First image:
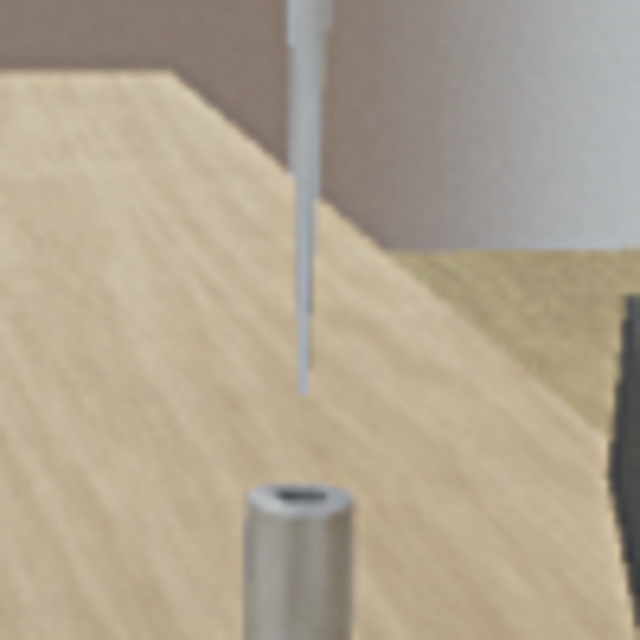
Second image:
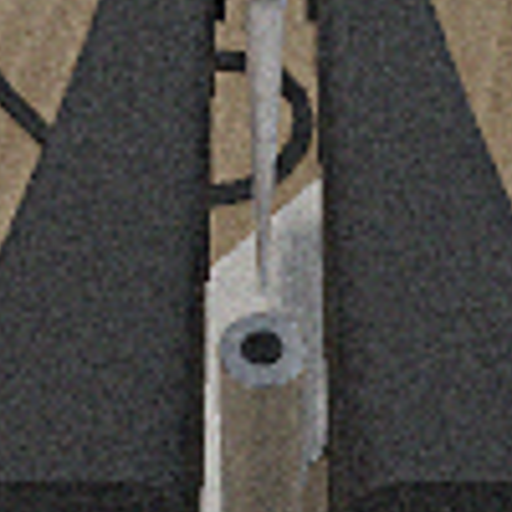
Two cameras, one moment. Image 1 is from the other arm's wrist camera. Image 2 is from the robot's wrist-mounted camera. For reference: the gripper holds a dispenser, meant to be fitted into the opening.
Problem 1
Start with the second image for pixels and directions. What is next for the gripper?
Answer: It's lined up and straight, so push it straight in.
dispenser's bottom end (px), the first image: (302, 394)
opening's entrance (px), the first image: (300, 496)
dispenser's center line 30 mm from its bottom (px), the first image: (307, 113)
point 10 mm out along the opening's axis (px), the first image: (302, 404)
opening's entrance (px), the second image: (262, 348)
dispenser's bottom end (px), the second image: (262, 292)
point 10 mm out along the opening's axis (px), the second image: (262, 299)
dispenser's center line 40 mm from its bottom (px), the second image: (263, 69)
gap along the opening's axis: 11 mm
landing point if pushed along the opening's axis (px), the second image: (262, 347)
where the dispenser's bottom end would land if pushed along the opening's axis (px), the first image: (300, 496)

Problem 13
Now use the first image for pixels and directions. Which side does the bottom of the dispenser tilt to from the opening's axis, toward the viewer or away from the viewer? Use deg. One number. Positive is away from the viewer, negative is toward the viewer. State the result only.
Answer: 0
